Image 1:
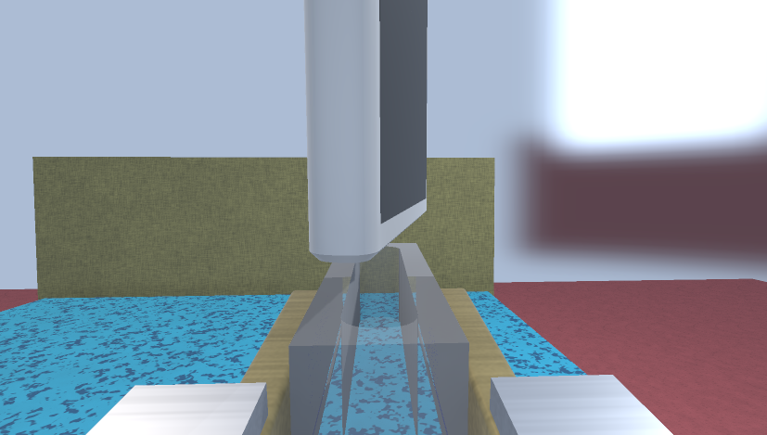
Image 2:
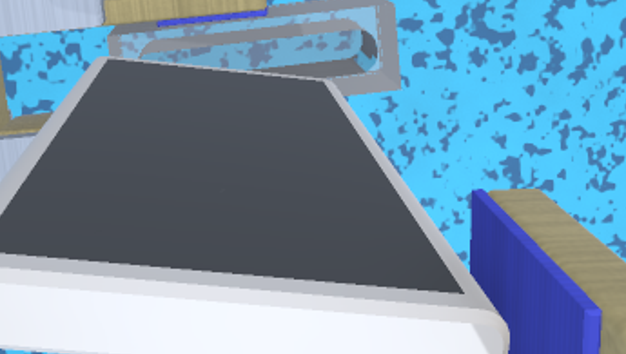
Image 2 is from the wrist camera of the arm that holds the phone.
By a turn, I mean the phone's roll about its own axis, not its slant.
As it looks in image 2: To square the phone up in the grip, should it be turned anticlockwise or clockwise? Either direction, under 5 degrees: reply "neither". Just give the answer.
anticlockwise
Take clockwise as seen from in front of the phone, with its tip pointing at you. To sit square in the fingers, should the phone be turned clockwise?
yes
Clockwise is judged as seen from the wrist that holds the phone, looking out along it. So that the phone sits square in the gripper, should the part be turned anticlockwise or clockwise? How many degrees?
anticlockwise, 8 degrees
